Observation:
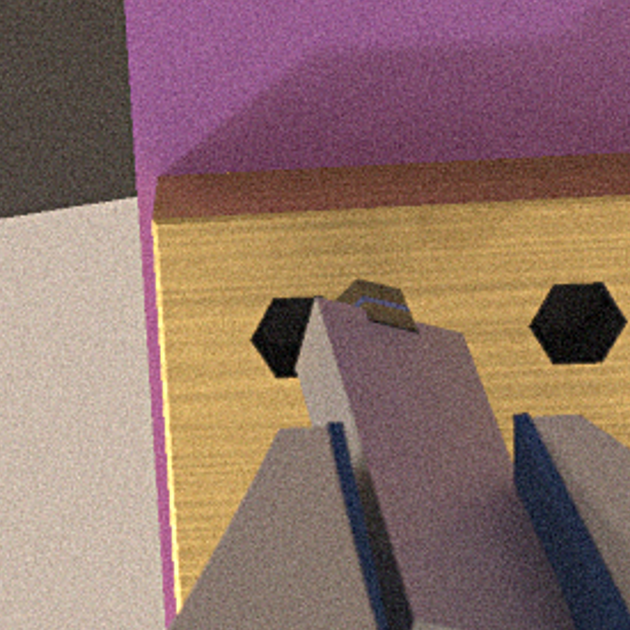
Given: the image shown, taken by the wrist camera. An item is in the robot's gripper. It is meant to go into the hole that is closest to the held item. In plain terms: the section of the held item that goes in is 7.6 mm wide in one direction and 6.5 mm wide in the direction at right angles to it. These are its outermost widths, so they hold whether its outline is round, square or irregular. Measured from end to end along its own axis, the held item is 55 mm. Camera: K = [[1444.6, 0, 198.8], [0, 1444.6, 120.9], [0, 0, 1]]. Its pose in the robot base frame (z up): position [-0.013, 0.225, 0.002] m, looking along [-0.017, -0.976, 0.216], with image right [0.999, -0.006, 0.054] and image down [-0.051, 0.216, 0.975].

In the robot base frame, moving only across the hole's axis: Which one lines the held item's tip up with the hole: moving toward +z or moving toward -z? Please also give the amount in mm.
+z, 4 mm
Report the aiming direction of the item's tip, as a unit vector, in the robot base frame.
[0.00, -1.00, 0.03]
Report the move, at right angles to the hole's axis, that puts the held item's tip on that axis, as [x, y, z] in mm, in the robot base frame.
[-5.6, 0.0, 4.5]
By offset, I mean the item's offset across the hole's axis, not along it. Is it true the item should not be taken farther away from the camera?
No
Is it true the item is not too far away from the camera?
Yes
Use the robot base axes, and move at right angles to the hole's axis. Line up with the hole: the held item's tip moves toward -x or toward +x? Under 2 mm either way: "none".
-x
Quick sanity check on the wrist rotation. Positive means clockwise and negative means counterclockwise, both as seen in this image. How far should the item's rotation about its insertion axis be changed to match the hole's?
-17°
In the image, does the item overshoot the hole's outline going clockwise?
Yes.
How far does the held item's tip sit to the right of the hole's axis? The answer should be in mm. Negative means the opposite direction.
6
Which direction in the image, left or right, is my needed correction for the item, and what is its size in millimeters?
Left, 6 mm
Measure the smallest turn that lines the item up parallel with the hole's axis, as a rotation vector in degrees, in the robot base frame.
[2, 0, 0]
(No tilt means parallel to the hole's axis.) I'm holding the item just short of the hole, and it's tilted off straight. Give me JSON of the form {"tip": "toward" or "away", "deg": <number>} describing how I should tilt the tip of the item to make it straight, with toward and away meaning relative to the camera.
{"tip": "toward", "deg": 2}
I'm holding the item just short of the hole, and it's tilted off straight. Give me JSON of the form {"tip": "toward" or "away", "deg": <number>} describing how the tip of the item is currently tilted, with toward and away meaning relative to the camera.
{"tip": "away", "deg": 2}
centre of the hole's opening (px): (299, 337)
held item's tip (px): (368, 318)
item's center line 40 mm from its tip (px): (441, 537)
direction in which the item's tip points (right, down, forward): [0.01, -0.18, 0.98]
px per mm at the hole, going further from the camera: 10.4
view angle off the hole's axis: 21 deg
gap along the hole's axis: 8 mm
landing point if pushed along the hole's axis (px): (358, 288)
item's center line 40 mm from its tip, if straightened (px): (442, 558)
